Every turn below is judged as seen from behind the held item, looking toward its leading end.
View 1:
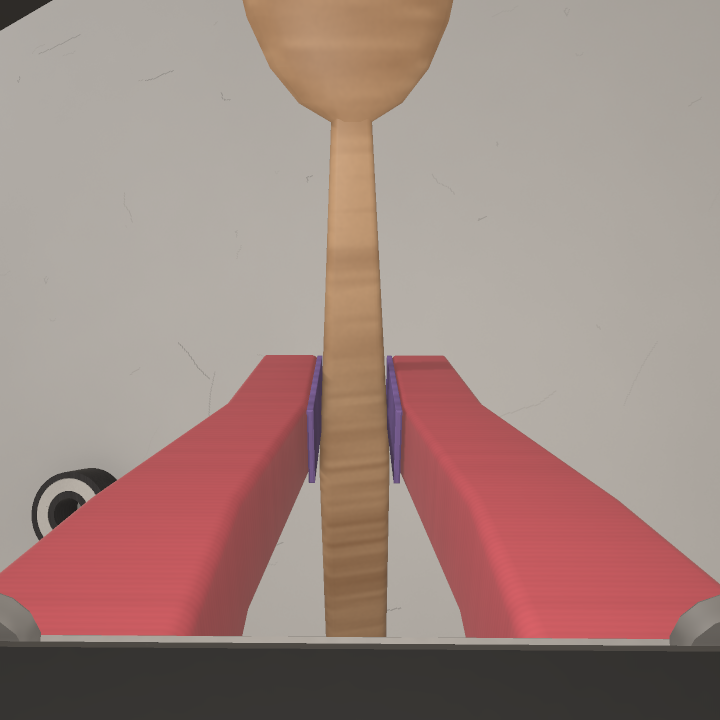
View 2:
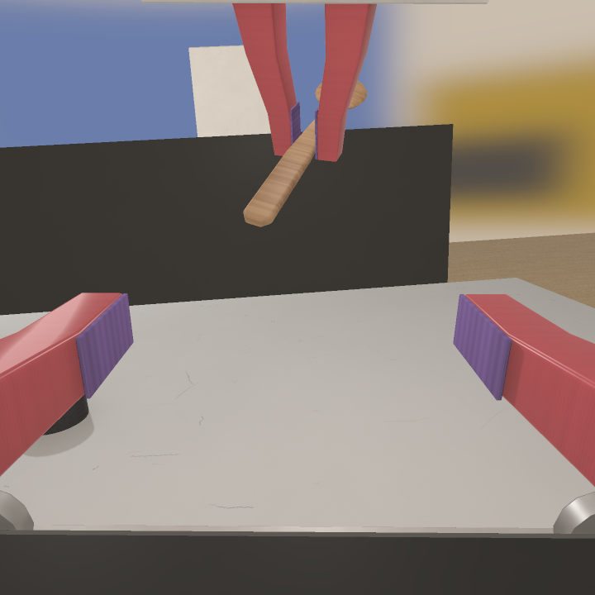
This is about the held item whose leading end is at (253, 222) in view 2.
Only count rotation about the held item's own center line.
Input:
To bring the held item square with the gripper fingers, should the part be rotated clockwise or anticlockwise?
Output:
clockwise

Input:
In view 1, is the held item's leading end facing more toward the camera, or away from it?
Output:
away

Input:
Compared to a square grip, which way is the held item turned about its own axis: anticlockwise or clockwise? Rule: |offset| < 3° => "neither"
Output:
anticlockwise

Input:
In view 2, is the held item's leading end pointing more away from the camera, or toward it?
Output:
toward
